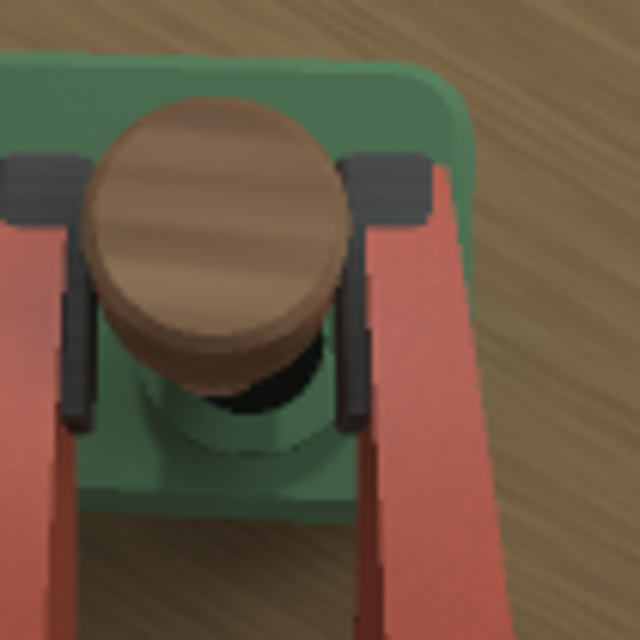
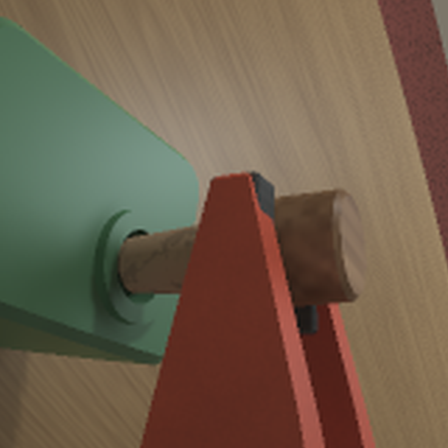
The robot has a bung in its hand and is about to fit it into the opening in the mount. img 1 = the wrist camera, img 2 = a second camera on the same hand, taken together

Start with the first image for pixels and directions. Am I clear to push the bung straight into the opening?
No. Swing the bung's tail end 5° left and 5° toward the bottom of the picture, pivoting on its tip. Move the bung 0.0032 m right. Then slide it straight in.
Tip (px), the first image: (215, 344)
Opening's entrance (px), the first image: (250, 340)
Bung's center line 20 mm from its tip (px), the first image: (215, 292)
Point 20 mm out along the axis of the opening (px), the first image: (235, 308)
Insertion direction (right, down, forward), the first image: [0.08, 0.33, 0.94]
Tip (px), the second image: (133, 265)
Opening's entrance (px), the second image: (140, 267)
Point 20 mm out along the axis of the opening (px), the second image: (235, 266)
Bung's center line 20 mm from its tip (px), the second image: (234, 256)
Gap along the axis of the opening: 0.0007 m
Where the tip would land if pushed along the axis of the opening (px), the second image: (130, 265)
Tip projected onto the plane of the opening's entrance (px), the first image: (216, 345)
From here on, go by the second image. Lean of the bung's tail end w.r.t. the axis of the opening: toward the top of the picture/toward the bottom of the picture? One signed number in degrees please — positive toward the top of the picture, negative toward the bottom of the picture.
+4
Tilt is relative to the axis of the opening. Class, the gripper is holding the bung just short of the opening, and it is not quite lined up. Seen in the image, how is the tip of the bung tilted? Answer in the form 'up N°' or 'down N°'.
down 4°
